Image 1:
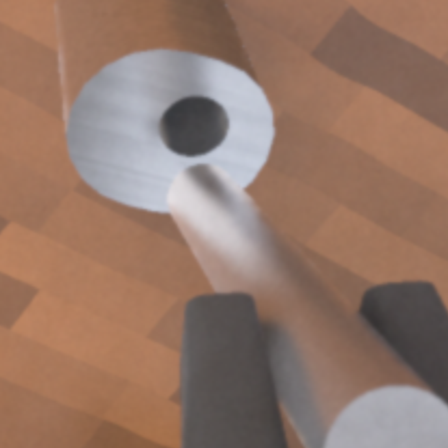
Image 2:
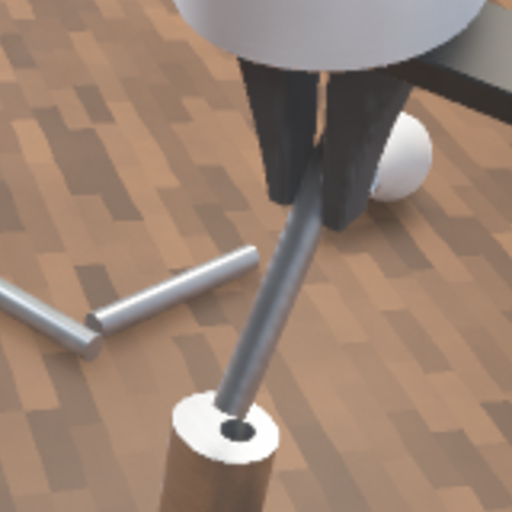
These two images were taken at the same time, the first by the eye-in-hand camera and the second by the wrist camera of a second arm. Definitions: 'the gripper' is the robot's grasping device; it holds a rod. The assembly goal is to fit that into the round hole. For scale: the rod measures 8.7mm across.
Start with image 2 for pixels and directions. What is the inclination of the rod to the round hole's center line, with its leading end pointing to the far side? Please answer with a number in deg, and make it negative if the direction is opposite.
-19
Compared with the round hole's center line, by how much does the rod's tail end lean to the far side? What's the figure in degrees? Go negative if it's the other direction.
+19
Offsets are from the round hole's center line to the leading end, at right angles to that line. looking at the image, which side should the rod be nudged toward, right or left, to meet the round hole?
right
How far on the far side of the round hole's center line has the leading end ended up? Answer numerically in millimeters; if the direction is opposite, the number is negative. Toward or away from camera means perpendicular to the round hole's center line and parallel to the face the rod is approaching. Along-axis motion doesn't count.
-4
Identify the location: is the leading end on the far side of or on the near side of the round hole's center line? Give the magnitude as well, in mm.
4 mm to the near side
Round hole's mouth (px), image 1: [194, 126]
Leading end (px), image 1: [203, 198]
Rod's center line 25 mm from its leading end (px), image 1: [243, 252]
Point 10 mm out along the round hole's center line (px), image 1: [206, 170]
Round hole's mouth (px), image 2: [237, 430]
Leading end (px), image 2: [229, 410]
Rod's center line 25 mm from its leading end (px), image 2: [271, 309]
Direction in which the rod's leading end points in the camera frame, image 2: [-0.34, 0.85, 0.41]
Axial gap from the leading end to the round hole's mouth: 9 mm
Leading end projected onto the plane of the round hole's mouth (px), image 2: [224, 439]
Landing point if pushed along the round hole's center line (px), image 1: [192, 160]
